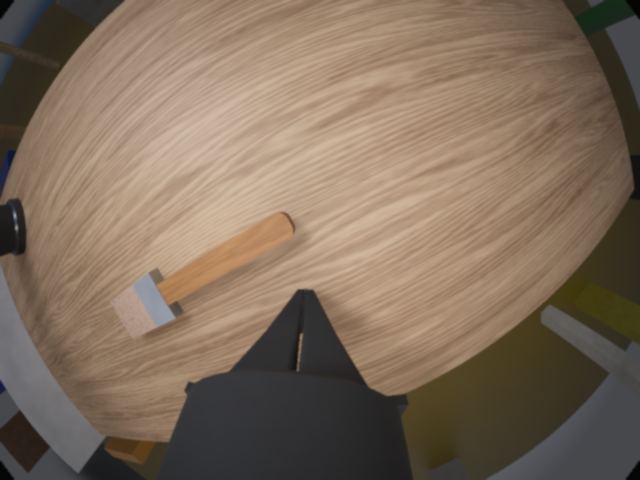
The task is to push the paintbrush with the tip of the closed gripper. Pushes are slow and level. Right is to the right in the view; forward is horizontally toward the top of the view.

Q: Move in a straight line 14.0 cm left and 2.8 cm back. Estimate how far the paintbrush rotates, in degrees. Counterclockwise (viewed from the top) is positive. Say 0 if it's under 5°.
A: -17
